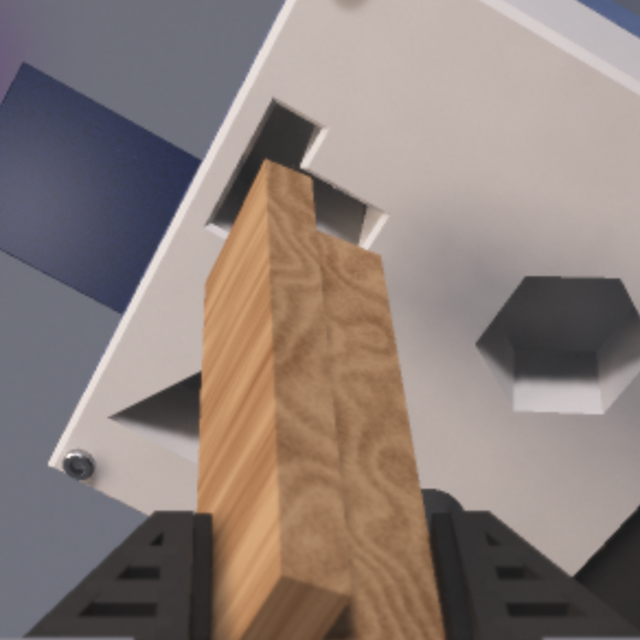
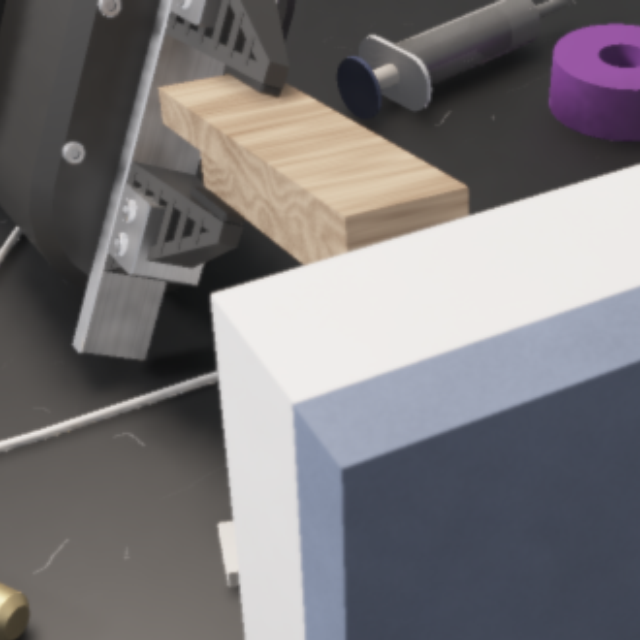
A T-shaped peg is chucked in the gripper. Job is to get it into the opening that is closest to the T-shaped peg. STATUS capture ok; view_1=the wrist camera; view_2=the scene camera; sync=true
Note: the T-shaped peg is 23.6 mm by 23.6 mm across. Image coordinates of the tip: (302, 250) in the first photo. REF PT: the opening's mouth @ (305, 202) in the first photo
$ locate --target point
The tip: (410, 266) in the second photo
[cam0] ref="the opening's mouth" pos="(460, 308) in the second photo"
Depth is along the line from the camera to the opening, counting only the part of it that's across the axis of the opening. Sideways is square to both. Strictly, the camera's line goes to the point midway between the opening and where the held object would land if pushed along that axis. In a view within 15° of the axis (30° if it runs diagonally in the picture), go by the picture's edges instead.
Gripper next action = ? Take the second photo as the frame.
Tilt the T-shaped peg's rear end 7° right and 9° closer to the camera, pivoting on its tip. Turn it 3° clockwise, as seen from its rear end. Move the T-shaped peg 1.1 mm right and 1.5 mm closer to the camera. Then push it straight in.
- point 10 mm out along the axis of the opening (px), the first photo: (297, 227)
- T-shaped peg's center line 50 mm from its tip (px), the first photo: (318, 448)
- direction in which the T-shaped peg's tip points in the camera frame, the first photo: [0.00, -0.65, 0.76]
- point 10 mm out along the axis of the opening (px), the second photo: (429, 277)
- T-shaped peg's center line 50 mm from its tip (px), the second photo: (288, 181)
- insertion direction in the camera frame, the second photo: [0.48, 0.60, -0.64]
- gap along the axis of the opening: 16.6 mm
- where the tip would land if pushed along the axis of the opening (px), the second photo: (459, 317)
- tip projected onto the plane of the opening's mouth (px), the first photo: (315, 208)
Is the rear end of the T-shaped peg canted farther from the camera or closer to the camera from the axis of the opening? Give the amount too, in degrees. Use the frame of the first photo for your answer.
farther, 2°
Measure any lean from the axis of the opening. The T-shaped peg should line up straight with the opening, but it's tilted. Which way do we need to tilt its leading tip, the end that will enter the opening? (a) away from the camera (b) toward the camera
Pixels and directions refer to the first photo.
a
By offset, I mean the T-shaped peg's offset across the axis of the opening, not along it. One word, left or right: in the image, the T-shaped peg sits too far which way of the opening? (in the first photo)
right
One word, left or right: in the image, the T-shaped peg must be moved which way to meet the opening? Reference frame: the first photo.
left
